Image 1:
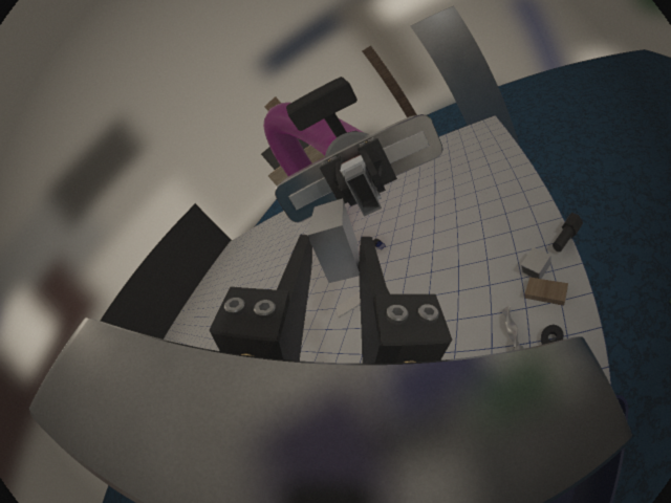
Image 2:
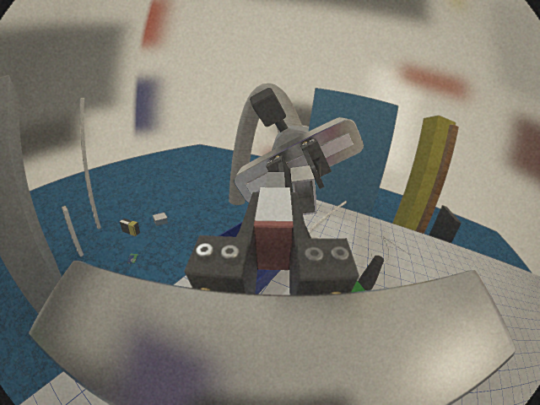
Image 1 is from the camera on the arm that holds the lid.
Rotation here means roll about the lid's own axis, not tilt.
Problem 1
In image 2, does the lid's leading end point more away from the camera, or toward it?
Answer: Toward

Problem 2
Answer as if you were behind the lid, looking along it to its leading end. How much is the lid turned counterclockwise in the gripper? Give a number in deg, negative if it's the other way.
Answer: 19.6

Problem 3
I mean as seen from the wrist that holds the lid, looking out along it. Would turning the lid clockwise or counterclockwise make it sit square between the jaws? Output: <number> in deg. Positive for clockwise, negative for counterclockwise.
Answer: 19.6
